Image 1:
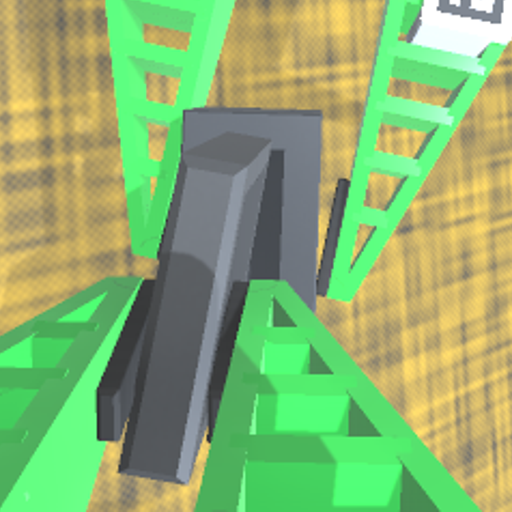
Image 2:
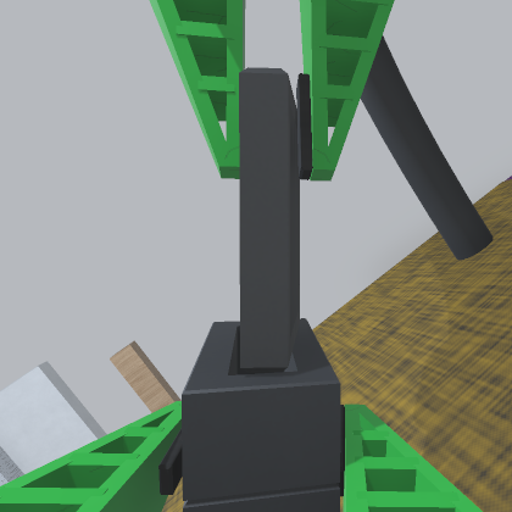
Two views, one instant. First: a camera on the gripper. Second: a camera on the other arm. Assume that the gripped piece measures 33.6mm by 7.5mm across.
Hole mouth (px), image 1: (246, 263)
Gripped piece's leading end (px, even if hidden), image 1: (231, 236)
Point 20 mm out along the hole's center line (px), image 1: (233, 293)
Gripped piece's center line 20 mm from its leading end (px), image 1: (216, 262)
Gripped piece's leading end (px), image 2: (275, 347)
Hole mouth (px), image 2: (261, 344)
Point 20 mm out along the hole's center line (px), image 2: (261, 245)
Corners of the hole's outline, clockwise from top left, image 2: (237, 325), (284, 323), (297, 371), (227, 375)
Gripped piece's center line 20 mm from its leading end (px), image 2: (275, 244)
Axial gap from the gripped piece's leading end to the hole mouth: 0.4 mm
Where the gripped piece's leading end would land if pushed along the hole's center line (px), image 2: (275, 349)
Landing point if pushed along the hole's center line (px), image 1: (231, 236)
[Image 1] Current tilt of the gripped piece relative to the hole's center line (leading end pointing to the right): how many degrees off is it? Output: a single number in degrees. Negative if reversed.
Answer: 0
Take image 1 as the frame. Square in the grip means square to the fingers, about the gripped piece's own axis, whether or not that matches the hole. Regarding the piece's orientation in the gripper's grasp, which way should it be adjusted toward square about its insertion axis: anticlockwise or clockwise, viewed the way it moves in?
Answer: Anticlockwise
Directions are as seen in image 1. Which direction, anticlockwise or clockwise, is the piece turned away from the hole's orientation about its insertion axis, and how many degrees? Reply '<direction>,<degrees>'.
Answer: clockwise,8
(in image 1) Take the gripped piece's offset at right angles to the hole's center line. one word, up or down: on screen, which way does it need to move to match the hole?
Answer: down
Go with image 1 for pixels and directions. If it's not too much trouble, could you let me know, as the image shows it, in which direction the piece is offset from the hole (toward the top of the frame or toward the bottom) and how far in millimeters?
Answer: Toward the top of the frame, 4.3 mm
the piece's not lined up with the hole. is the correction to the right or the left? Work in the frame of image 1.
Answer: to the right
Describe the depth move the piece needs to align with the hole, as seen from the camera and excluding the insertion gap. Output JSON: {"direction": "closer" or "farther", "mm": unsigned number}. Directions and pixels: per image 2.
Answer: {"direction": "farther", "mm": 4.2}
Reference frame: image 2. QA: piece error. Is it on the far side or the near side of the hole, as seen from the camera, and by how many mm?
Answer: Near side, 4.2 mm
